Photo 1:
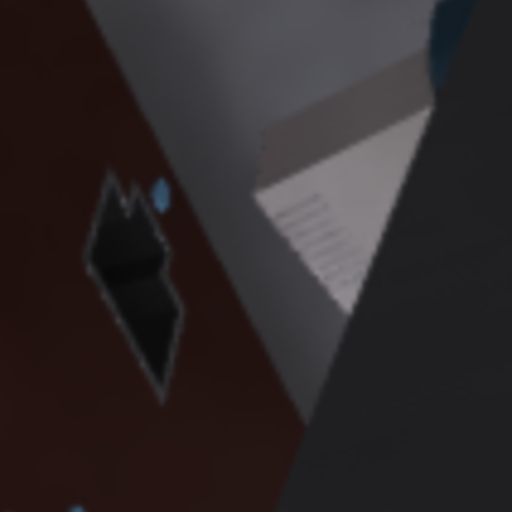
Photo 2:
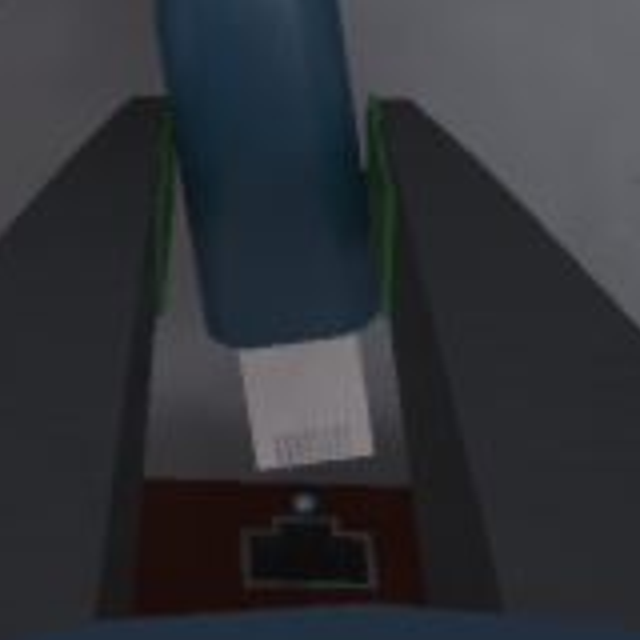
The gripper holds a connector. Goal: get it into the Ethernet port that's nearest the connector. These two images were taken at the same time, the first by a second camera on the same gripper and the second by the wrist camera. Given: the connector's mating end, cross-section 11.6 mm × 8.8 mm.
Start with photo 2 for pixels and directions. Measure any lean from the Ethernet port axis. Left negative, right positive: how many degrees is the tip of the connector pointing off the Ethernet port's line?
12°

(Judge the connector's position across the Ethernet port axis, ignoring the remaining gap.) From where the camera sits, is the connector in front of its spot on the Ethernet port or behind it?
behind
